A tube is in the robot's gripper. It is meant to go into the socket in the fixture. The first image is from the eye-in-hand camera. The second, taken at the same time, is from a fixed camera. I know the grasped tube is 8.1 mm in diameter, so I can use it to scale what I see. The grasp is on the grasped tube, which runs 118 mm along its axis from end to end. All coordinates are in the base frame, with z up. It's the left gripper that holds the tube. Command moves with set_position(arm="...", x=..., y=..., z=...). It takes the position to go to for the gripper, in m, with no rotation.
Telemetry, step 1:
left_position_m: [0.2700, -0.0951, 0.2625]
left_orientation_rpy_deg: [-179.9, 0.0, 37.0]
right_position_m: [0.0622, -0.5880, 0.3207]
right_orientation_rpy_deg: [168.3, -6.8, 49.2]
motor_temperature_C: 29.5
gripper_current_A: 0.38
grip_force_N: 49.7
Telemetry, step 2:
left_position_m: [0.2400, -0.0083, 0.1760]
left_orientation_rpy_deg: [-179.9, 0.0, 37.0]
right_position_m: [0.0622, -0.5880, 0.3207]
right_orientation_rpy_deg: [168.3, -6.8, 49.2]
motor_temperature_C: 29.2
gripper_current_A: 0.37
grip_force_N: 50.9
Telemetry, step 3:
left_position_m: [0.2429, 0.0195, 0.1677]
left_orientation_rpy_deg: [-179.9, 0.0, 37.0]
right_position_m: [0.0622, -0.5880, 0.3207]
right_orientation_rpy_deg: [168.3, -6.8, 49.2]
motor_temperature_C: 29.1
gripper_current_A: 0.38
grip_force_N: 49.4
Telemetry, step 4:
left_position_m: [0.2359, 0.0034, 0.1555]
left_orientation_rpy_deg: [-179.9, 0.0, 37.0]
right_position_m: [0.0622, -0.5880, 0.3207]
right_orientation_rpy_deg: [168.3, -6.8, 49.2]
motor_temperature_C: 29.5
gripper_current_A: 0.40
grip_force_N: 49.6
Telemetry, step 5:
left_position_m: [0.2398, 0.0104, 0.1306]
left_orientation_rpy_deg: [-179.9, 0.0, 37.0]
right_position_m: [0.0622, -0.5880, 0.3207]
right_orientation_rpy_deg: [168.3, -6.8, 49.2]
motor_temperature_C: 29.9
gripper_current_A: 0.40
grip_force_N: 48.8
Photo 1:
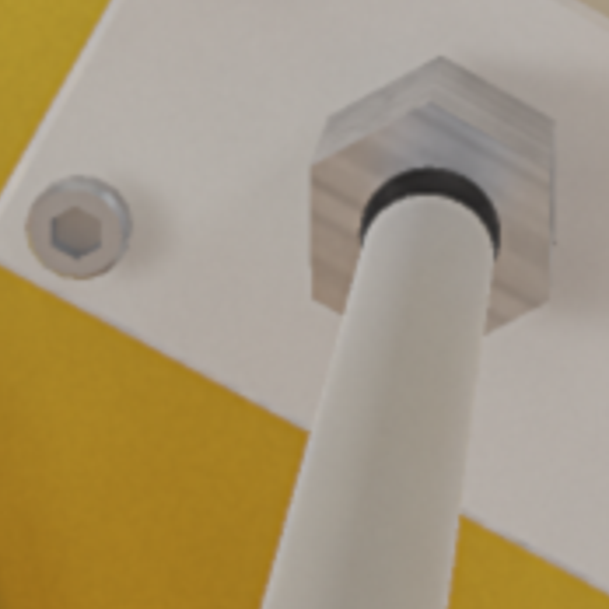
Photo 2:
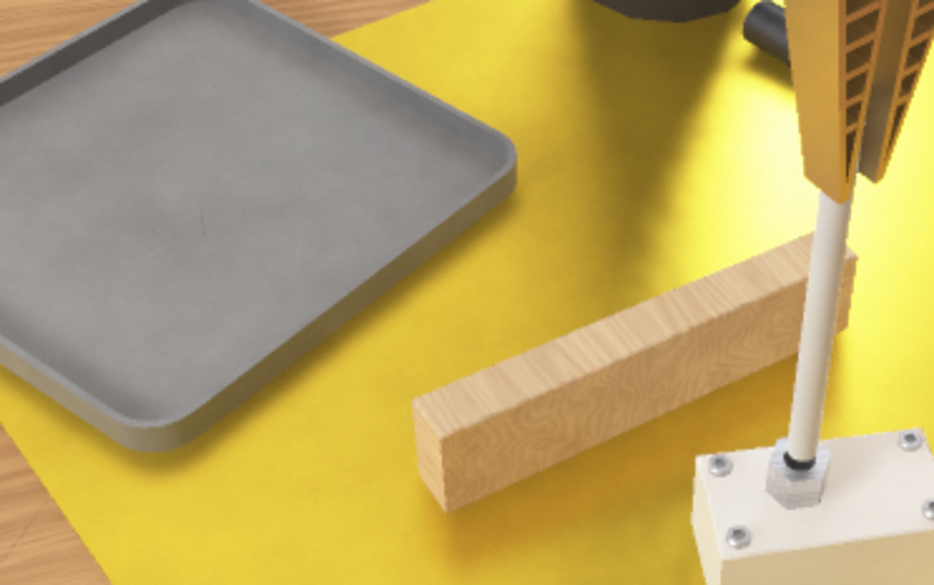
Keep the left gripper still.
set_position(arm="left", x=0.2398, y=0.0104, z=0.1306)

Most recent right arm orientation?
[168.3, -6.8, 49.2]
